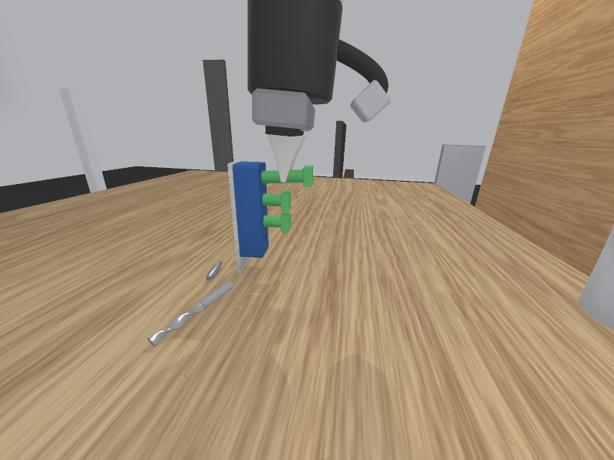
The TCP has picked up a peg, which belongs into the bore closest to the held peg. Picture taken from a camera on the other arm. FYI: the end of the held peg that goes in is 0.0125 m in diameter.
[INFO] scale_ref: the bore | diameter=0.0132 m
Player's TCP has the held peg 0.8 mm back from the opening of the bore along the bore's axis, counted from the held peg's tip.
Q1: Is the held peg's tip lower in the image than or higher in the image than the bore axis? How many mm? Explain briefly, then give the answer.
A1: Tip at (263, 177), bore at (263, 176)
Gap along the axis ≈ 0.8 mm
Pushed straight in, it lands at (262, 177)
Its miss has a component of 0.3 px toward the bottom of the picture
Scale that way ≈ 1.01 px/mm
Offset = 0.3 / 1.01 = 0.3 mm
Final answer: 0.3 mm lower
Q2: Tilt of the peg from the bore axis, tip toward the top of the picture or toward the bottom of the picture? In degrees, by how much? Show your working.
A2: Tip at (263, 177)
30 mm back along its center line: (292, 176)
If it were straight, that would be at (292, 178)
The difference has a component of 2.0 px toward the top of the picture
At about 1.02 px/mm, that's 2.0 / 1.02 = 2.0 mm
Its rear end leans asin(2.0 / 30) = 4° that way, so its tip points toward the bottom of the picture
Final answer: 4 degrees down
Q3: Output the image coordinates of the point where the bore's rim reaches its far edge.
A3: (264, 177)
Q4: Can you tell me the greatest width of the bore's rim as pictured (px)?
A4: 13
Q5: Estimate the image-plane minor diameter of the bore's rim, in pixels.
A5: 3
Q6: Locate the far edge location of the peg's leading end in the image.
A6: (265, 177)
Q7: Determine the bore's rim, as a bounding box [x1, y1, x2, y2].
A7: [261, 170, 264, 183]
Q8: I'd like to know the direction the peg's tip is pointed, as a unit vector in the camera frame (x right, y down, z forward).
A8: [-0.99, 0.00, 0.15]
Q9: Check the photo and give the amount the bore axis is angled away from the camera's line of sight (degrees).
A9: 76
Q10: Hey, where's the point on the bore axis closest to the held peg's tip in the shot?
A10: (263, 176)
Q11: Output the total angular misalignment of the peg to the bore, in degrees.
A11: 6
